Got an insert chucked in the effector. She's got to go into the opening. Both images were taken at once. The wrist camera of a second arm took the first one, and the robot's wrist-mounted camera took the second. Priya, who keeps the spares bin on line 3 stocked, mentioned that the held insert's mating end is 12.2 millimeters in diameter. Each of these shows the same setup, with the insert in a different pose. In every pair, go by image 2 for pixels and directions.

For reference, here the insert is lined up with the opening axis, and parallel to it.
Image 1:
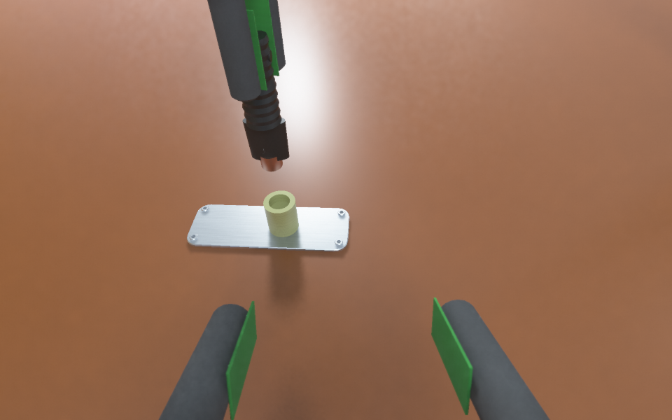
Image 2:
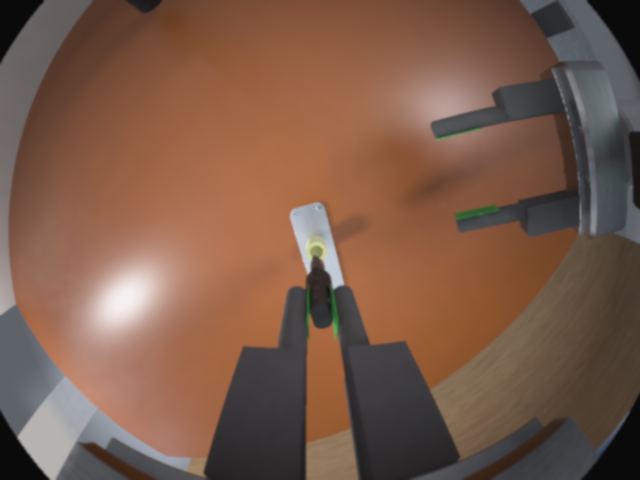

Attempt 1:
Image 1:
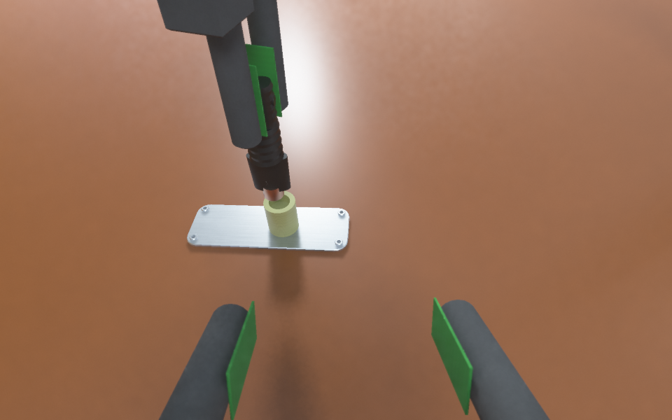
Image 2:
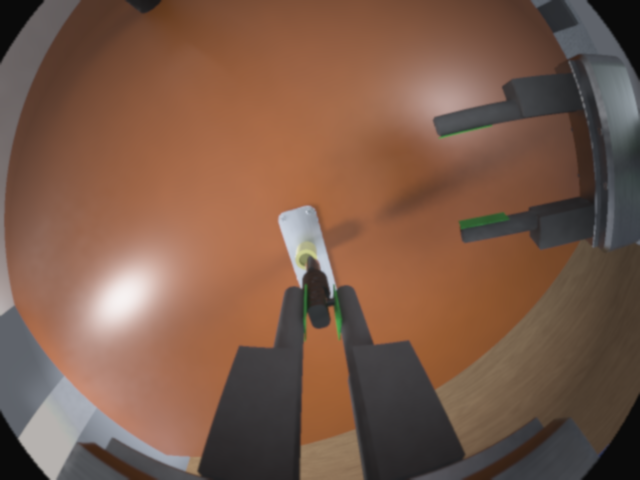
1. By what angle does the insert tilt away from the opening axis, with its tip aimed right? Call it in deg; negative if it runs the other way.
-2

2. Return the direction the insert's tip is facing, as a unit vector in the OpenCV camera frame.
[-0.06, -0.27, 0.96]
